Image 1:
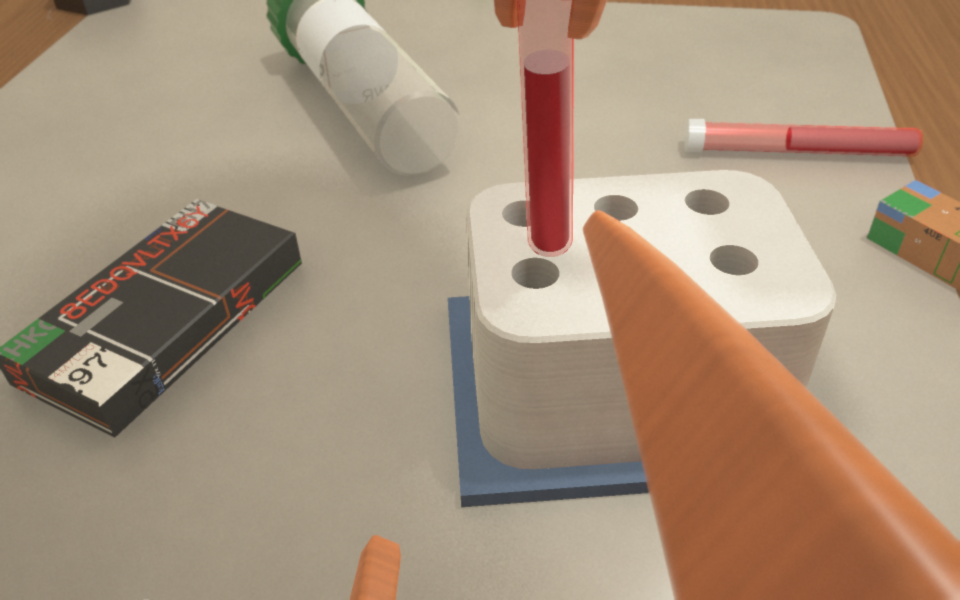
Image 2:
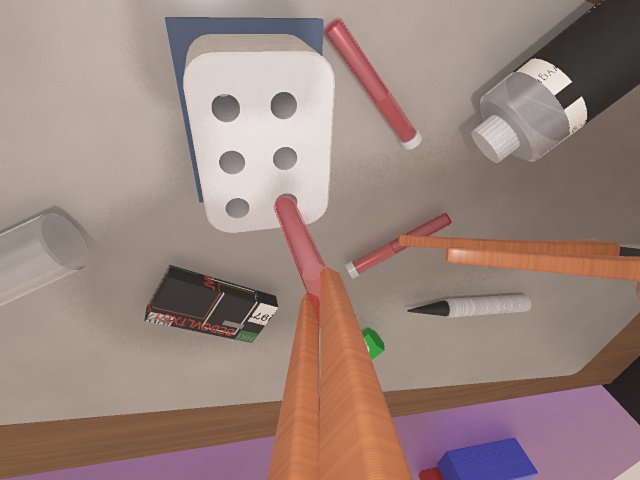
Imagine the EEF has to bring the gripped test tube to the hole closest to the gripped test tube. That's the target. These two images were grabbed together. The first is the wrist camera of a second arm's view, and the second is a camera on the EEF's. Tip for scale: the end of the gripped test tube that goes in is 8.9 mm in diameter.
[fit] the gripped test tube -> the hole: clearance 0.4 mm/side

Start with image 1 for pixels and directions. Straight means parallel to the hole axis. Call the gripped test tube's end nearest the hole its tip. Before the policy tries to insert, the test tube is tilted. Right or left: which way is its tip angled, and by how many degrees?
Right, 3 degrees

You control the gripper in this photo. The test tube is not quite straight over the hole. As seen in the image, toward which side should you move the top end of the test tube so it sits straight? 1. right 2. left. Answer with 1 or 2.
1

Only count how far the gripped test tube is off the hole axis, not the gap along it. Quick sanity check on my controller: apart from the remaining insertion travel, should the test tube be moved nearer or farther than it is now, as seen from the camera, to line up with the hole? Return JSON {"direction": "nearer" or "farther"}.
{"direction": "nearer"}

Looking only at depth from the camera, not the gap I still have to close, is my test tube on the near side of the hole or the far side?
It's on the far side.

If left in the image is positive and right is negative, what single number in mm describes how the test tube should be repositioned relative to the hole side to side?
+2.8 mm

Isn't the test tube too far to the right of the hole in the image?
Yes

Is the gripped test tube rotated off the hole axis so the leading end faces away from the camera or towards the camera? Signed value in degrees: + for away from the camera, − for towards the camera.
4

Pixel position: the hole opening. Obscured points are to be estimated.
(535,272)

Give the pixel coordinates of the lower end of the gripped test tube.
(550,243)

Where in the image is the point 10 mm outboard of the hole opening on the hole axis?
(536,233)

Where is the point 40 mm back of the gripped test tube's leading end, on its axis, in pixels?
(546,63)

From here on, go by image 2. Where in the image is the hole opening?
(286,203)

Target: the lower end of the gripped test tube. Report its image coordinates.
(283,204)

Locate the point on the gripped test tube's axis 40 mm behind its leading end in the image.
(313,271)

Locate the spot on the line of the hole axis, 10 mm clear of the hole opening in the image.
(290,215)

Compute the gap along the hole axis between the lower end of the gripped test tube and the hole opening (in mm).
5.8 mm

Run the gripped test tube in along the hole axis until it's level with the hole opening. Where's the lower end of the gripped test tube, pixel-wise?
(281,197)

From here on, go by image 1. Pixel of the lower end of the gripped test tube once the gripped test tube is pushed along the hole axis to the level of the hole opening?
(549,265)

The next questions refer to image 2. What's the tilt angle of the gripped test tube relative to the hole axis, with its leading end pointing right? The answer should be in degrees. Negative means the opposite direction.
-3

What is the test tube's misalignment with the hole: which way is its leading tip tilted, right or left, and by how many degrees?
Left, 3 degrees

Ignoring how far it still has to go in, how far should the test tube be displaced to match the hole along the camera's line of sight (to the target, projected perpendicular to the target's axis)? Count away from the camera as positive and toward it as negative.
+3.5 mm
